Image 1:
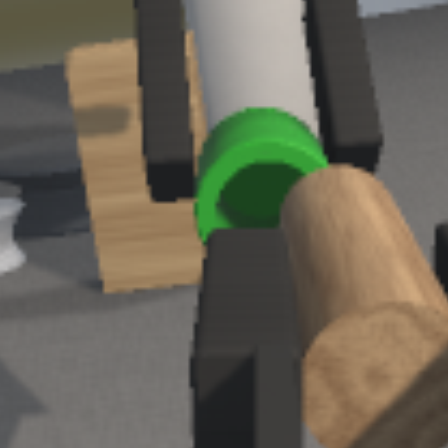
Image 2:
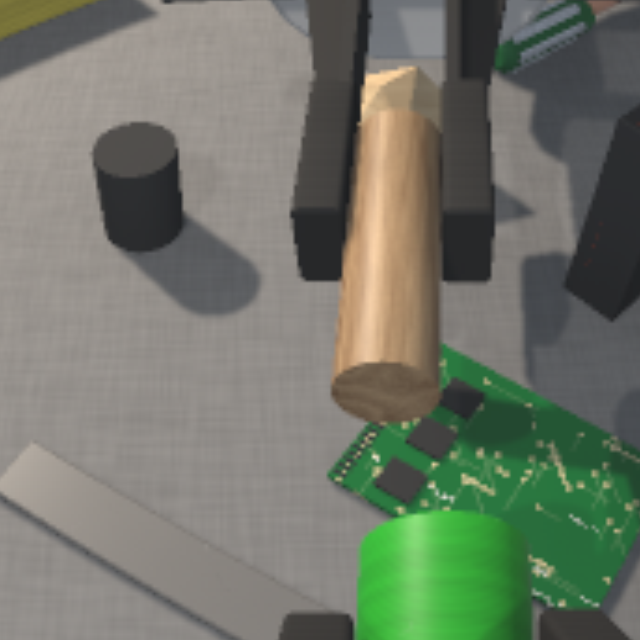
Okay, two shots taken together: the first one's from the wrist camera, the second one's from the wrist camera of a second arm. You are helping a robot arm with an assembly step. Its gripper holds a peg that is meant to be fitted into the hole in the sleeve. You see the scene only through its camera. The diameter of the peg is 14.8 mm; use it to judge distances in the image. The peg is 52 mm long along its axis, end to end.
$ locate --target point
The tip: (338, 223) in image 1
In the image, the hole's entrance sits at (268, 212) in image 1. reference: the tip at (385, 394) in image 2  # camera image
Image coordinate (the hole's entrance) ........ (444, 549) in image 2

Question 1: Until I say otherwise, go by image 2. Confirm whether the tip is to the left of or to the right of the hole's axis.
Left
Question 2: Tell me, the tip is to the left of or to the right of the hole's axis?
Left
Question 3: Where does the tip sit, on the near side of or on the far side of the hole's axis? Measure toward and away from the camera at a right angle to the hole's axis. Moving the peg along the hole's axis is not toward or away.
Near side
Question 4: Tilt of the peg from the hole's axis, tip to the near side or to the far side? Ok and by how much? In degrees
1° to the far side
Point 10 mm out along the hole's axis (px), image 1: (272, 231)
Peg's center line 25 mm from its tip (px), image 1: (357, 284)
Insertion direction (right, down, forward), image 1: [-0.04, -0.03, 1.00]
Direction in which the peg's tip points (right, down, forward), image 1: [-0.01, -0.02, 1.00]
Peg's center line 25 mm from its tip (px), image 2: (392, 258)
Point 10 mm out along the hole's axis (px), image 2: (443, 481)
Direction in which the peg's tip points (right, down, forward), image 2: [-0.06, 0.80, -0.59]
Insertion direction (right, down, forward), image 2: [-0.04, 0.79, -0.61]
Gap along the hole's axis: 21.3 mm
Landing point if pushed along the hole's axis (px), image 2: (382, 535)
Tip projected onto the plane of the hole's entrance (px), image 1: (322, 183)
